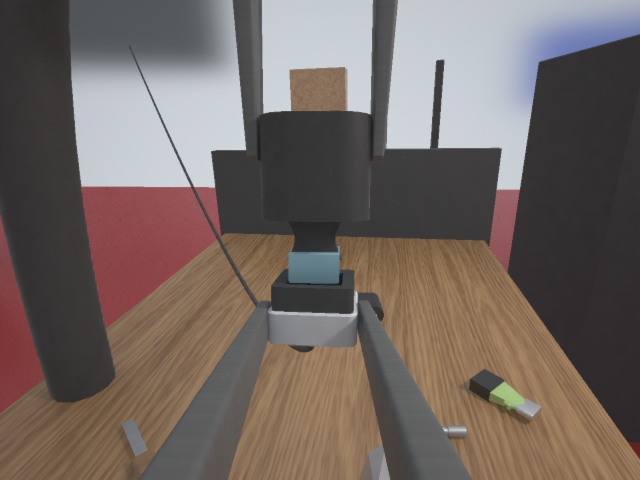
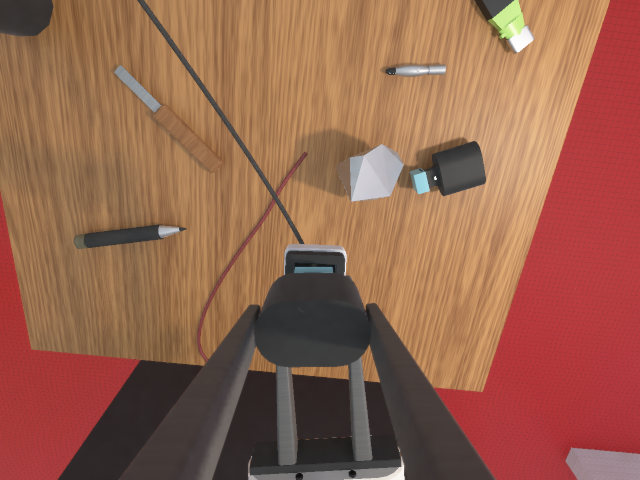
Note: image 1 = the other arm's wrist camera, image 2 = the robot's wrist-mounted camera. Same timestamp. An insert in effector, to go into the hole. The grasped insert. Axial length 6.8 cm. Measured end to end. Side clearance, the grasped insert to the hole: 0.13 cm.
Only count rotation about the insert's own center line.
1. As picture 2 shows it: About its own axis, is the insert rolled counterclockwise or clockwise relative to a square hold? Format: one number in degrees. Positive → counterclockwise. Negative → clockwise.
0
